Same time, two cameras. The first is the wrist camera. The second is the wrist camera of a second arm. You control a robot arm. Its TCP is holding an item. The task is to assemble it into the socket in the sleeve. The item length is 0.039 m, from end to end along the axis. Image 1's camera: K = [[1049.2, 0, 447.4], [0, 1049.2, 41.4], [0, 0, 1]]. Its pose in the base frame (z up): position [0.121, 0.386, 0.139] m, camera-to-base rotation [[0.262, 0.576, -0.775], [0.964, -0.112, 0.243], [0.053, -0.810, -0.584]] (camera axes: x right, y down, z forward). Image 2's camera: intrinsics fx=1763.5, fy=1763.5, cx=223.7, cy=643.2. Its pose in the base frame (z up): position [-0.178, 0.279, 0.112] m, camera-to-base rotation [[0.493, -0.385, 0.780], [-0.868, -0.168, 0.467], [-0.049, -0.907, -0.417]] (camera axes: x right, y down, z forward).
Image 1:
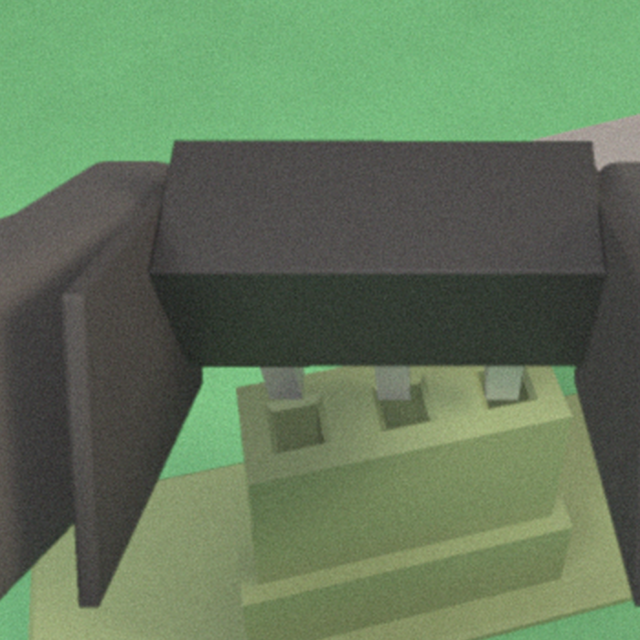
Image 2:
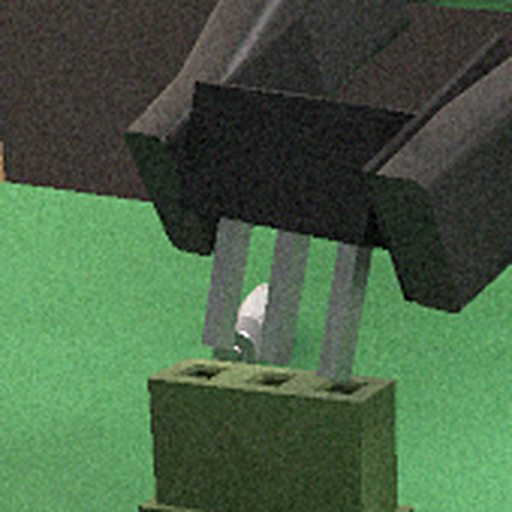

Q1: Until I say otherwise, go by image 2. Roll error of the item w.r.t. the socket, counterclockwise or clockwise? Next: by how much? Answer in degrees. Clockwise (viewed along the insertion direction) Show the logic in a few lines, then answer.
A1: Across its leading end, its midline runs from (208, 344) to (342, 380)
Matched to the socket, that would run from (195, 344) to (355, 380)
So it's rolled about 15° clockwise
Final answer: Clockwise, 15°
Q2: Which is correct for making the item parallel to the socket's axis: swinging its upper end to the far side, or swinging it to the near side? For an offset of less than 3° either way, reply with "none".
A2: Near side
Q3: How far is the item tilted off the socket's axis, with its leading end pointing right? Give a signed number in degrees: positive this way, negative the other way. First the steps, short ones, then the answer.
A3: Leading end at (273, 361)
30 mm back along its center line: (306, 158)
If it were straight, that would be at (265, 159)
The difference has a component of 40.9 px right
At about 6.88 px/mm, that's 40.9 / 6.88 = 5.9 mm
Its upper end leans asin(5.9 / 30) = 11° that way, so its leading end points left
Final answer: -11
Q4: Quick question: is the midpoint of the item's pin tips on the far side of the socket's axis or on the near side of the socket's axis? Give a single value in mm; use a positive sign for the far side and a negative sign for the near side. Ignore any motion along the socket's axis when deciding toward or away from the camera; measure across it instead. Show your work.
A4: Image 2: leading end at (273, 361), socket at (270, 378)
Image 1: leading end at (394, 383), socket at (403, 401)
Let g be the gap along the axis, d the offset away from image 2's camera, and s the offset to the right in image 2
s ≈ 0.6 mm
In image 2 it looks 2.5 mm out along the axis: 0.96 g + 0.28 d = 2.5
In image 1 it looks 1.9 mm out along the axis: 0.58 g - 0.58 d - 0.57 s = 1.9
Solving: g = 2.9 mm, d = -1.0 mm
Final answer: -1.0
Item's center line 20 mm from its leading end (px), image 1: (388, 302)
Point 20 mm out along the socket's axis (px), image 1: (408, 283)
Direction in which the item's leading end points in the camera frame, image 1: [-0.01, 0.65, 0.76]
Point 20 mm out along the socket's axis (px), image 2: (264, 247)
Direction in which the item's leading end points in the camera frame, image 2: [-0.15, 0.95, 0.28]
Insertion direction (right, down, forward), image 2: [0.05, 0.91, 0.42]
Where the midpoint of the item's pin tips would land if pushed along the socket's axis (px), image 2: (274, 380)
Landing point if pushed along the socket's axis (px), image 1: (393, 399)
